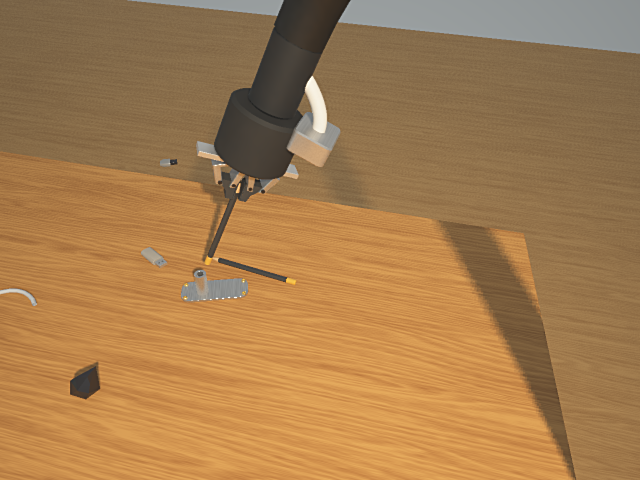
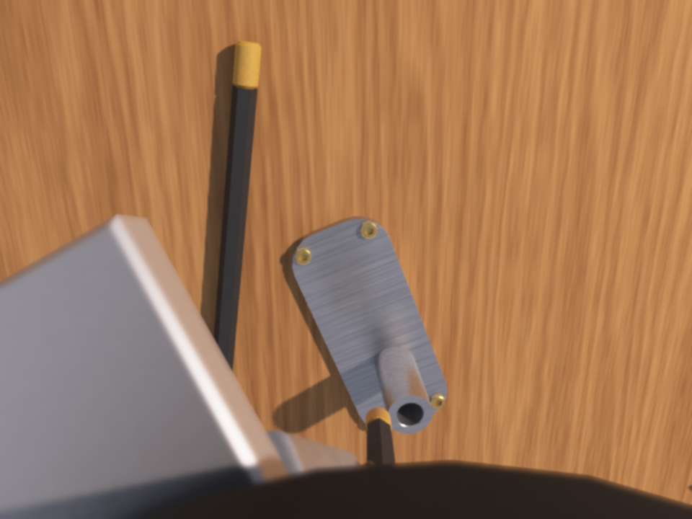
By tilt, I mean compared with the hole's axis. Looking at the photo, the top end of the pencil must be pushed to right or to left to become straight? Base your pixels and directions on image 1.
left
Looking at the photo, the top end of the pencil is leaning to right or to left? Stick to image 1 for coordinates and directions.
right
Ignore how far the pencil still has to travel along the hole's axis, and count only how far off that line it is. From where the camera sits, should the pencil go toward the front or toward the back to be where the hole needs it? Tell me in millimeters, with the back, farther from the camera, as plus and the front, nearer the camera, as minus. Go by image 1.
-8 mm
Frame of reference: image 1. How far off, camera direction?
8 mm too far from the camera.
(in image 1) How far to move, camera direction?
8 mm toward the camera.
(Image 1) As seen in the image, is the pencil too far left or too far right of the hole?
Too far right
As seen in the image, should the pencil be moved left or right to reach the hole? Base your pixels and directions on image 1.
Left
